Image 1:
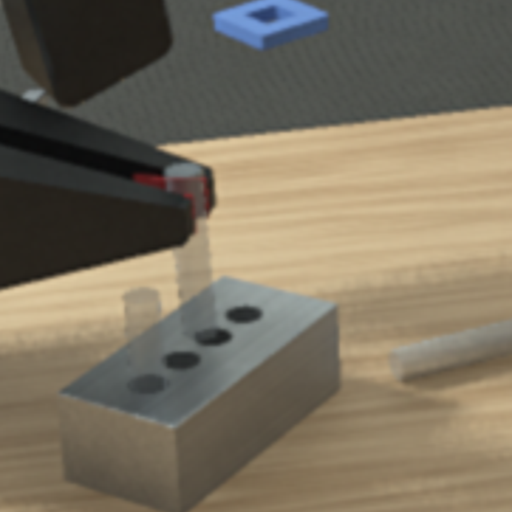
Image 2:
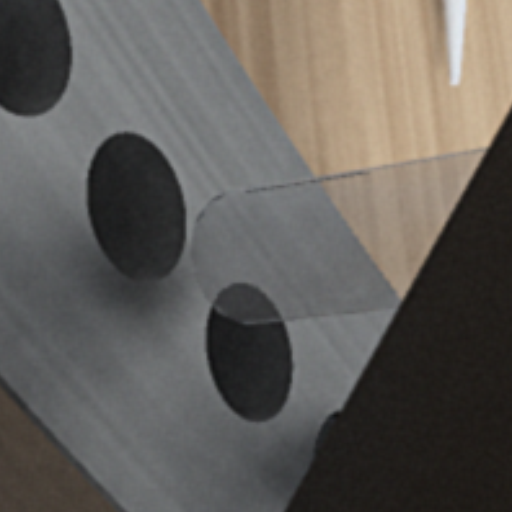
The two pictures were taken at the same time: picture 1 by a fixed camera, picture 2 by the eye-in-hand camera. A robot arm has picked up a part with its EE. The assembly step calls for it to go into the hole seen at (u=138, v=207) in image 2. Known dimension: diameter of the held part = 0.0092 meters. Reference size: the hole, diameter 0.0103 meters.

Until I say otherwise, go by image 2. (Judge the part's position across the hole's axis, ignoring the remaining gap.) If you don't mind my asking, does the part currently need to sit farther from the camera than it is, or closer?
closer
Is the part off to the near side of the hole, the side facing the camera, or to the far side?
far
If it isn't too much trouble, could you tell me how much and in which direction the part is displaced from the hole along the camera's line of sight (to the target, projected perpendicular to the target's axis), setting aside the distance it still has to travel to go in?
3.9 mm away from the camera
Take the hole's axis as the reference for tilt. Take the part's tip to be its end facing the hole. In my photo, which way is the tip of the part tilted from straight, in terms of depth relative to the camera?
Away from the camera
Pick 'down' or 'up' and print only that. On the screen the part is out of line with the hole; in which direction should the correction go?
up
